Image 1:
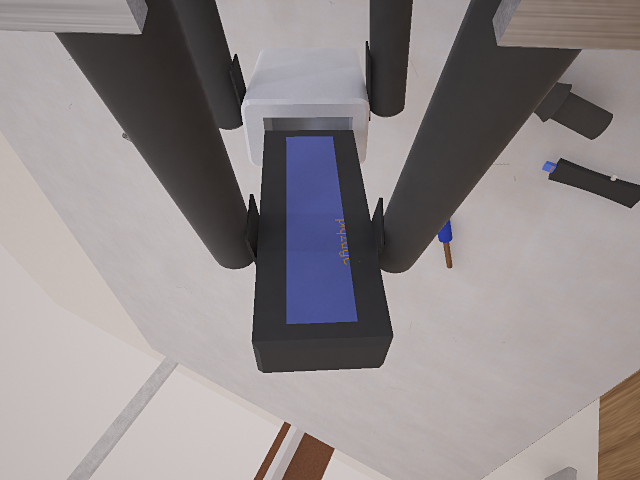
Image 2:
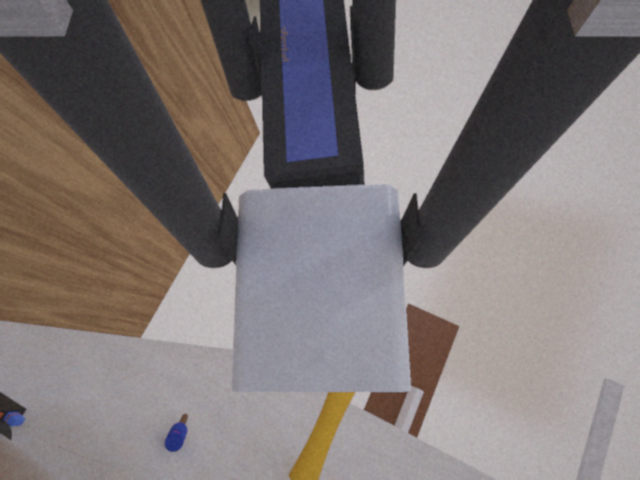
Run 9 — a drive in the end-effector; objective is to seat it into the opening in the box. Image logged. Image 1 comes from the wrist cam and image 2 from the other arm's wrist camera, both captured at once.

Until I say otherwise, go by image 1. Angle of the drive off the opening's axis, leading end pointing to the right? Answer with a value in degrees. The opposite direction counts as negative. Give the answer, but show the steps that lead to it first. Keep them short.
Leading end at (308, 145)
50 mm back along its center line: (316, 263)
If it were straight, that would be at (302, 250)
The difference has a component of 14.7 px to the right
At about 3.99 px/mm, that's 14.7 / 3.99 = 3.7 mm
Its back end leans asin(3.7 / 50) = 4° that way, so its leading end points to the left
Answer: -4

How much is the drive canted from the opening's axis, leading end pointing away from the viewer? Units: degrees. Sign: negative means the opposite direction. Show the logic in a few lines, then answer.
If it were straight, the drive would be seen about 30° from end-on
It's seen about 36° from end-on
Its back end leans 36 - 30 = 6° away from the viewer, so its leading end points toward the viewer
Answer: -6

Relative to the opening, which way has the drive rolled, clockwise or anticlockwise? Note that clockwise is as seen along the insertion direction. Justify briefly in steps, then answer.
Across its leading end, its midline runs from (270, 145) to (346, 145)
Matched to the opening, that would run from (270, 147) to (346, 143)
So it's rolled about 2° clockwise
Answer: clockwise

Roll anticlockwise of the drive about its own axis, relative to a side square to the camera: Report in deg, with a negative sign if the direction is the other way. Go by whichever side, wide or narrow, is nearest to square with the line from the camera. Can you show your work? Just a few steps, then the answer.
Across its leading end, its midline runs from (270, 145) to (346, 145)
Square to the camera, that would run from (270, 147) to (346, 143)
So it's rolled about 4° clockwise
Answer: -4
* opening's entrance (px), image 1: (308, 138)
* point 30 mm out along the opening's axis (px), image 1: (305, 189)
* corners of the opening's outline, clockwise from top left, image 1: (262, 117), (352, 116), (350, 157), (267, 157)
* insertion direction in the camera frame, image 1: [0.01, -0.69, 0.72]
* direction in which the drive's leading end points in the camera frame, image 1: [-0.06, -0.76, 0.65]
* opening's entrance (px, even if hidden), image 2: (317, 202)
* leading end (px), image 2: (316, 185)
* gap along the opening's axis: 5.2 mm
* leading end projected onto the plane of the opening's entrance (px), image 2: (316, 202)
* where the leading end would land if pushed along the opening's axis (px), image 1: (309, 137)
